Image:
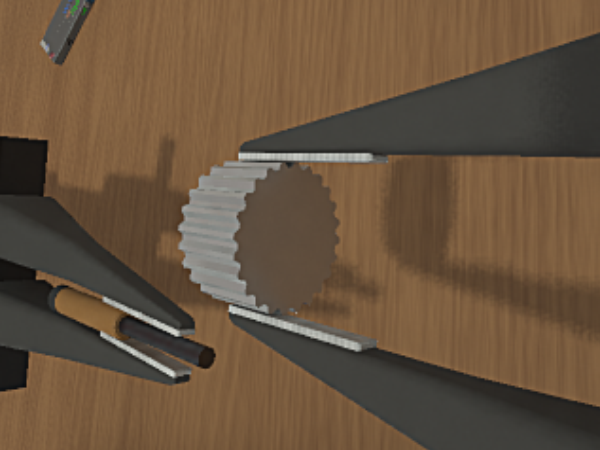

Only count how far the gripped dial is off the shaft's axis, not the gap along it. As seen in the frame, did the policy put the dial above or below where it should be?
Above
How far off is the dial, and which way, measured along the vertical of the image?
32 mm toward the top
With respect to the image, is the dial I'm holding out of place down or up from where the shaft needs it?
up
